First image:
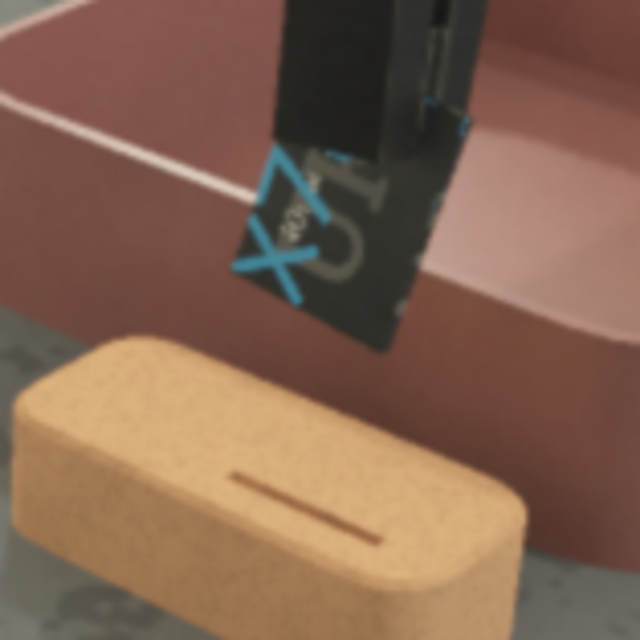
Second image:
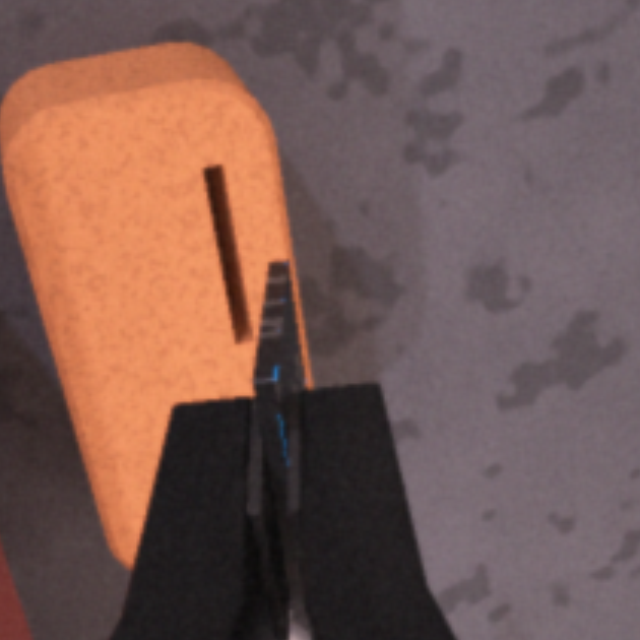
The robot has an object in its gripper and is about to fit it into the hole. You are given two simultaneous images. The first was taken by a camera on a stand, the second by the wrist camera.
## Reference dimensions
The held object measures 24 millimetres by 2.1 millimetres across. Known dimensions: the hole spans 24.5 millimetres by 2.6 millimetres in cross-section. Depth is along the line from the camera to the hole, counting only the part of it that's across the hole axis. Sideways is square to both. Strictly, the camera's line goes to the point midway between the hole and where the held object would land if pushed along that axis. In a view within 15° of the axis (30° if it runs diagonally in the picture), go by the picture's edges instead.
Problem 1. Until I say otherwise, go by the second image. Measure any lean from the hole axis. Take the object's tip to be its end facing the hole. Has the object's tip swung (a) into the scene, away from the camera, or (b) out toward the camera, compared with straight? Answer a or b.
a
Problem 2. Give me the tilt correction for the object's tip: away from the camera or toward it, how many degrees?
Toward the camera, 11°
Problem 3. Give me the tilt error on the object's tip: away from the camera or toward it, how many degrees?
Away from the camera, 11°
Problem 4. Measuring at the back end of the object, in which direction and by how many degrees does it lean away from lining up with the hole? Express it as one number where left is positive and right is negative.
+12°
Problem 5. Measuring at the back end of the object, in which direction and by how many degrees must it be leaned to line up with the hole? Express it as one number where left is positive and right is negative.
-12°
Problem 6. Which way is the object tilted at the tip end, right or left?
Right
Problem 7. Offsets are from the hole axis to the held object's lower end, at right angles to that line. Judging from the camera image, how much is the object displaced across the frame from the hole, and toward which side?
1 mm toward the right
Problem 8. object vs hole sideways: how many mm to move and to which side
1 mm, left
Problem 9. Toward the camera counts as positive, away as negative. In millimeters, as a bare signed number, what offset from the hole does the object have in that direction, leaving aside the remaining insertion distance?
-1
